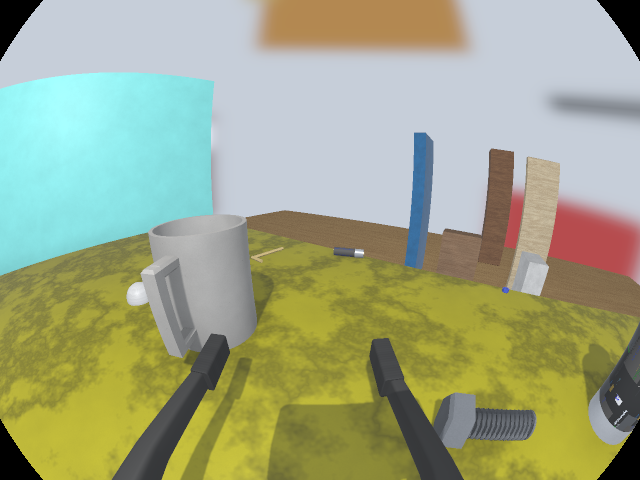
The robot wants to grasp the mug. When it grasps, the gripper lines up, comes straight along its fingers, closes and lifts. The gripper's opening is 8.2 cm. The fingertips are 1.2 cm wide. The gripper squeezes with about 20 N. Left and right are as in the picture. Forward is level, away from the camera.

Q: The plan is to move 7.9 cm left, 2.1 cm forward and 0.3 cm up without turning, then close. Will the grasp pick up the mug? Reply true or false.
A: true

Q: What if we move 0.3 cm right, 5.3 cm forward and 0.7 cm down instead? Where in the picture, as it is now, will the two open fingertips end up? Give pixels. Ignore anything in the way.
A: (255, 306) and (360, 308)

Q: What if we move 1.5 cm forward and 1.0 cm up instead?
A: (233, 316) and (367, 319)
